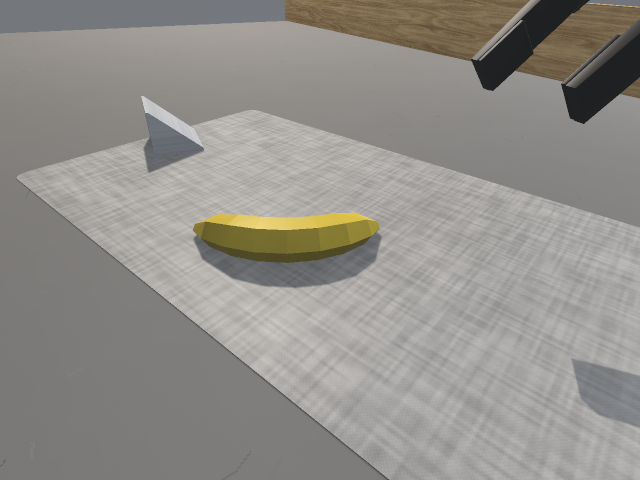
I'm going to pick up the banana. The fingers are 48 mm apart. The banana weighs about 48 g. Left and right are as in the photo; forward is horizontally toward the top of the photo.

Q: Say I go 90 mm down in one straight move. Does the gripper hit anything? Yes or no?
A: No
